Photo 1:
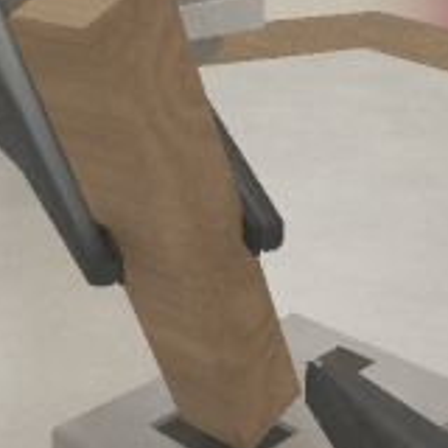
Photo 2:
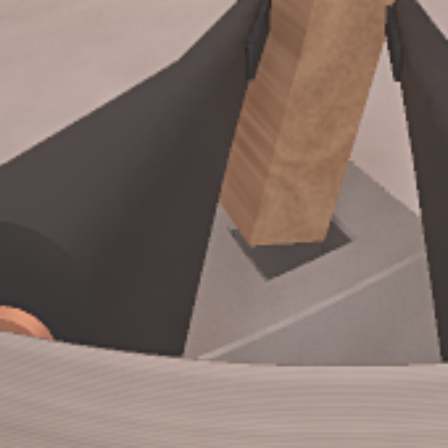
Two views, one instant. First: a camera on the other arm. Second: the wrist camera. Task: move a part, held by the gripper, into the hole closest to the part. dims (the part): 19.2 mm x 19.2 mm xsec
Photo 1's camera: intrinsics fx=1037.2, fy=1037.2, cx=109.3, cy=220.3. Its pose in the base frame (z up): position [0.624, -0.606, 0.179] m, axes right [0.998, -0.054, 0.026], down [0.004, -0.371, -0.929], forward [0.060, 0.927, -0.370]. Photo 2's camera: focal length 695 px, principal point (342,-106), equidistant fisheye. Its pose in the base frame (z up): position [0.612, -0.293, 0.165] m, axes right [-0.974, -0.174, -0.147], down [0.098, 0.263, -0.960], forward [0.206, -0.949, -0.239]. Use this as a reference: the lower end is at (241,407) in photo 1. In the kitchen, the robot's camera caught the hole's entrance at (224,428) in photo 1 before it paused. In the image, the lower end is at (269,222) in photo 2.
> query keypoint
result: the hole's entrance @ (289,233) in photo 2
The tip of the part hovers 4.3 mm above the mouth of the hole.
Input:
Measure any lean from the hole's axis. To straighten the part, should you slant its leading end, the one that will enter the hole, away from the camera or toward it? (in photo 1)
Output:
toward

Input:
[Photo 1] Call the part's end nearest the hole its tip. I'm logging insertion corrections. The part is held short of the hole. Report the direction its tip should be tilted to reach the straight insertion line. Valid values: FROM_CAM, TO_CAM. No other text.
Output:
TO_CAM

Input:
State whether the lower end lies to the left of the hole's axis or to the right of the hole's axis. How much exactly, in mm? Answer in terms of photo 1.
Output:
3.4 mm right

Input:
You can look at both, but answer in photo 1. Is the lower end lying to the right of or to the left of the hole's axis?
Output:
right

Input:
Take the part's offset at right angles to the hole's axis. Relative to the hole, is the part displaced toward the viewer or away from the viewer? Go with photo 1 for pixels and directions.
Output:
Away from the viewer

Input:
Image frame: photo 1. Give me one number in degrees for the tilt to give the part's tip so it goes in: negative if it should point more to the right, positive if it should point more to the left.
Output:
+17°

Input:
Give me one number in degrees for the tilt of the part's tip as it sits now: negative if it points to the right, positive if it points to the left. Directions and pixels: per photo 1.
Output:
-17°

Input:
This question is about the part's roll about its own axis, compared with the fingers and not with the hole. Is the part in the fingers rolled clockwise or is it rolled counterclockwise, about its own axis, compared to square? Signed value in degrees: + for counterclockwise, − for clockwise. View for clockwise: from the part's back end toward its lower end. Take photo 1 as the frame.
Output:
31
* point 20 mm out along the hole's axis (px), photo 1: (230,347)
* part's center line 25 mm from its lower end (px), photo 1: (212,330)
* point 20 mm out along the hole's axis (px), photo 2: (272,168)
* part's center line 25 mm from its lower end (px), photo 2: (294,131)
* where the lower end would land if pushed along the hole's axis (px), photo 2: (273,236)
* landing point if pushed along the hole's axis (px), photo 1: (240,424)

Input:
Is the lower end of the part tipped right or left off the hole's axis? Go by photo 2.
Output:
left
